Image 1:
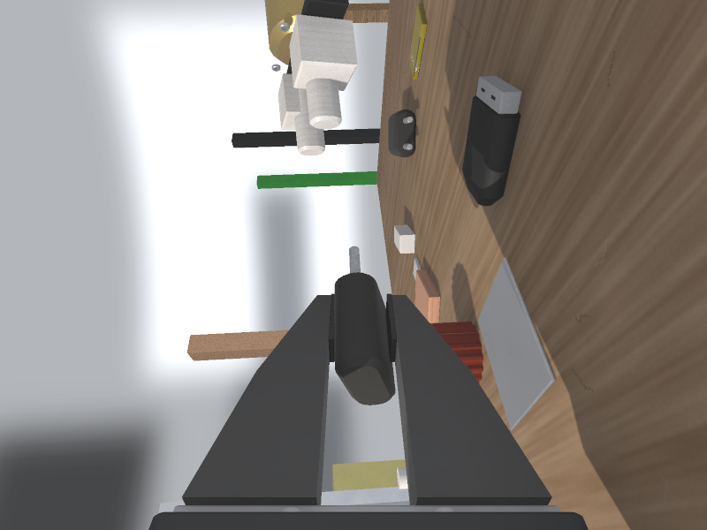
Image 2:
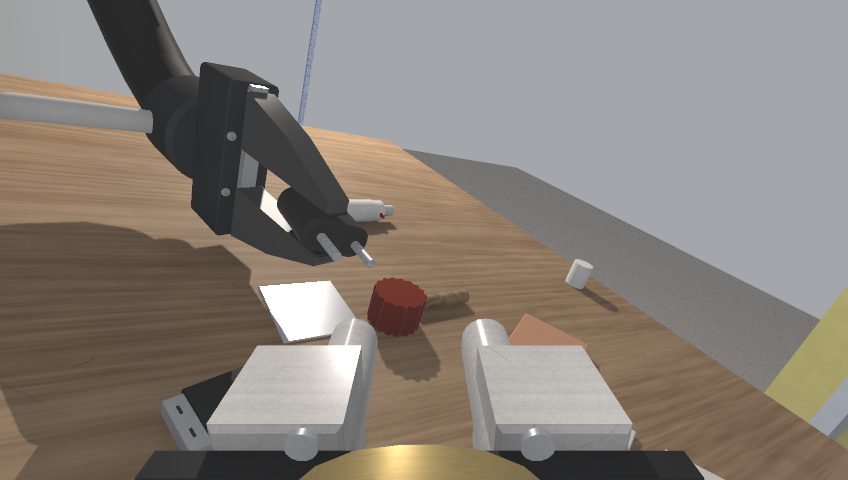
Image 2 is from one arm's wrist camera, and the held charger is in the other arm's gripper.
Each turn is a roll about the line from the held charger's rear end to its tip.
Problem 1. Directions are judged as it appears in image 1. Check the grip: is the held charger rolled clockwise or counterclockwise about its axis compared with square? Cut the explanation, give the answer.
counterclockwise
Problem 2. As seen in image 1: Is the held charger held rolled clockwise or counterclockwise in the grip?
counterclockwise
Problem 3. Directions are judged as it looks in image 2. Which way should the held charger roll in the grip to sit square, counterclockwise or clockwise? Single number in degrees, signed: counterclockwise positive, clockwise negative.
15
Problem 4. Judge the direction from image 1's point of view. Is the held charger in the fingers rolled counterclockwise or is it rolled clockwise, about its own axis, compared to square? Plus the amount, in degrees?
counterclockwise, 15°
